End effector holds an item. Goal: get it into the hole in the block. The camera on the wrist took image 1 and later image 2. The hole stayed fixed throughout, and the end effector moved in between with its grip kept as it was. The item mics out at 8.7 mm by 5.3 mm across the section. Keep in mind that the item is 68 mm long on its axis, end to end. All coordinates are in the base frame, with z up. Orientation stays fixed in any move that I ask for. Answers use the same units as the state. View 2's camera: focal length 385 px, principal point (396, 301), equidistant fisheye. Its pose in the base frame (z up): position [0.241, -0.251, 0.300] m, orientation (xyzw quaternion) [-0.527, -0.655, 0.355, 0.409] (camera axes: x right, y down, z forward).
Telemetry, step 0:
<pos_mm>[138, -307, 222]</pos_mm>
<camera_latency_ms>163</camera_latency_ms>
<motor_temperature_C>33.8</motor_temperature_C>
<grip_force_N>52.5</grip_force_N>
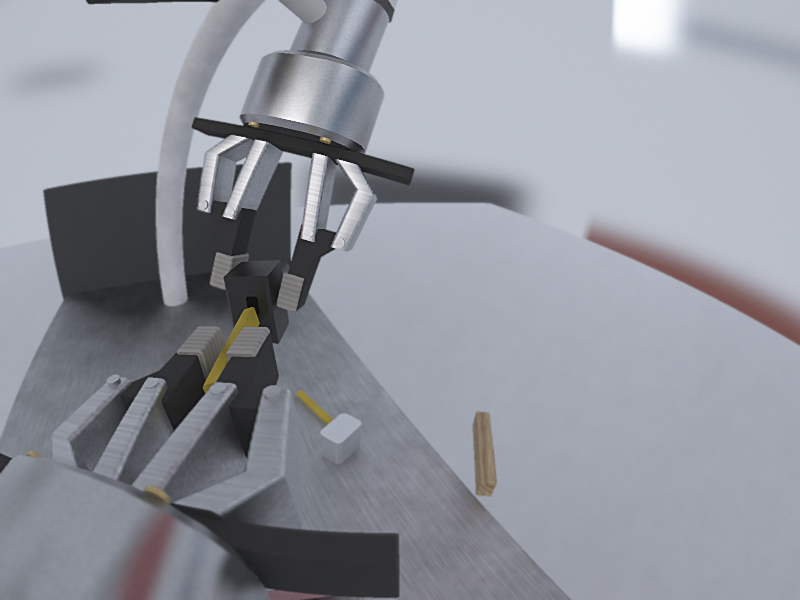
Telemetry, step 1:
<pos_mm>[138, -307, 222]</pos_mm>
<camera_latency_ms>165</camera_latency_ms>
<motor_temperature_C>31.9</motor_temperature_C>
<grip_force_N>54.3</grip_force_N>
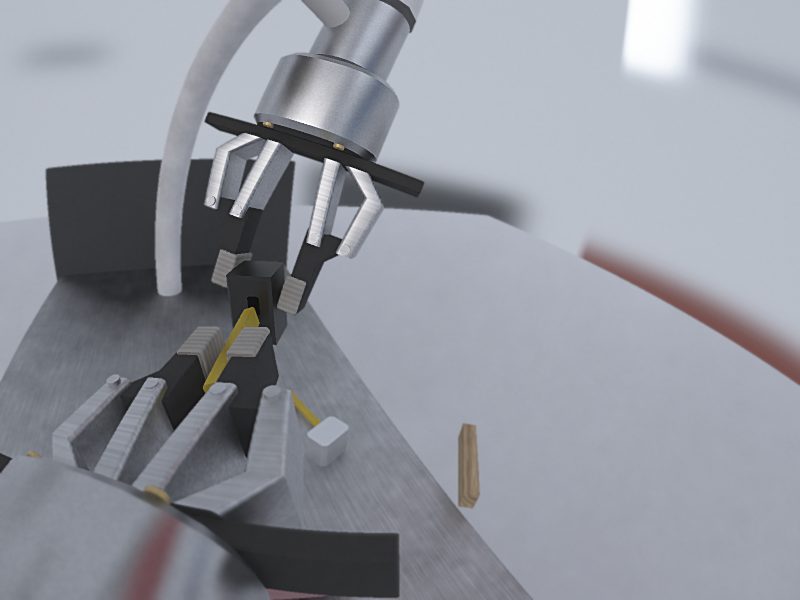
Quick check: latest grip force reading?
54.3 N
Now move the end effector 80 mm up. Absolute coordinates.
[138, -307, 302]
